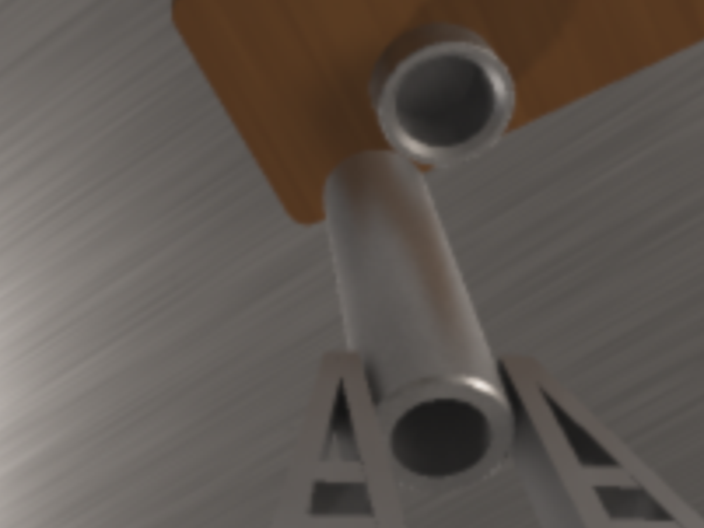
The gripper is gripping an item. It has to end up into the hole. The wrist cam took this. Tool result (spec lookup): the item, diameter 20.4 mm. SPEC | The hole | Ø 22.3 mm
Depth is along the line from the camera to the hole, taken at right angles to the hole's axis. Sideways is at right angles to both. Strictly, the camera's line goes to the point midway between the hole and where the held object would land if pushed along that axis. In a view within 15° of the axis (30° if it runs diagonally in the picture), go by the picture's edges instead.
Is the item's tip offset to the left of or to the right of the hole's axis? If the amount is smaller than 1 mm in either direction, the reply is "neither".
left

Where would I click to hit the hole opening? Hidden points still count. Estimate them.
[447, 106]

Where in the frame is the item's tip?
[374, 195]

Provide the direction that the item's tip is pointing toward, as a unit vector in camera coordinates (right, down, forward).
[-0.01, -0.38, 0.92]

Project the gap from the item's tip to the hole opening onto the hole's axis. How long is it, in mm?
24.9 mm

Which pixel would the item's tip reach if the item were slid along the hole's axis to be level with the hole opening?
[355, 138]
